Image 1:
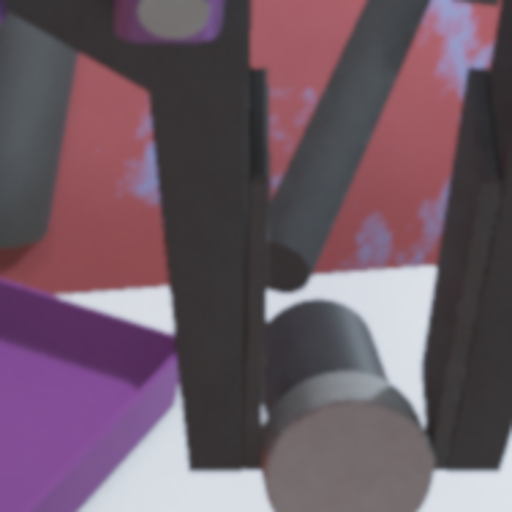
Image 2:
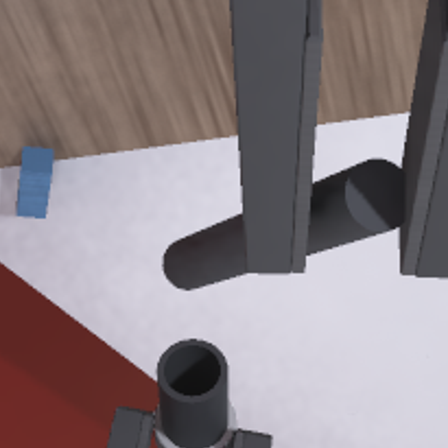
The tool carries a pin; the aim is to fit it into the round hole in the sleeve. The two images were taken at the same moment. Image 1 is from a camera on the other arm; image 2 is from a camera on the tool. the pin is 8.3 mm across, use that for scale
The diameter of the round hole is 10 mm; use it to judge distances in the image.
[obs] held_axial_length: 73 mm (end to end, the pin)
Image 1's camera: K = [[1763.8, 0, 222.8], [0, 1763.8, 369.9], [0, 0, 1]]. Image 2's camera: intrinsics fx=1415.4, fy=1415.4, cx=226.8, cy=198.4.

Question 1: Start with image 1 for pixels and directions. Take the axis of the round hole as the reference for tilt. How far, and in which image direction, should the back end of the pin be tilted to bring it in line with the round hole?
28° to the left

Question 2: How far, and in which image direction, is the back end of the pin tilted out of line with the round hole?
28° to the right

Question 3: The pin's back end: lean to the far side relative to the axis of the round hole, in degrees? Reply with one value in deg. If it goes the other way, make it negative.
-15

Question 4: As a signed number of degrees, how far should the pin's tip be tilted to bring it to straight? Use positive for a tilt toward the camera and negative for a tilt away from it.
+15°

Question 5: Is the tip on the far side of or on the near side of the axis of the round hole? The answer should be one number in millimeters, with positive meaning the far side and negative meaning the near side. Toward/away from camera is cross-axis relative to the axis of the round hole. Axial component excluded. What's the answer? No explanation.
2.8

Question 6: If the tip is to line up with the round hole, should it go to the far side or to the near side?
near side
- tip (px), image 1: (277, 268)
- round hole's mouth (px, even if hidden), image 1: (314, 354)
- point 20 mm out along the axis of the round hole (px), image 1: (292, 277)
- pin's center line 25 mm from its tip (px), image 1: (336, 137)
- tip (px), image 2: (187, 264)
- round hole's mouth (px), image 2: (192, 370)
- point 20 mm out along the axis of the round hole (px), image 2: (189, 312)
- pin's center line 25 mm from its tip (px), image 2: (238, 245)
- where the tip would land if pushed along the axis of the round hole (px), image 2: (191, 354)
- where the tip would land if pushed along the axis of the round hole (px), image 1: (307, 380)

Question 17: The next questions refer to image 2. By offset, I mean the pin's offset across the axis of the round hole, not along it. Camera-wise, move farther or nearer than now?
Nearer
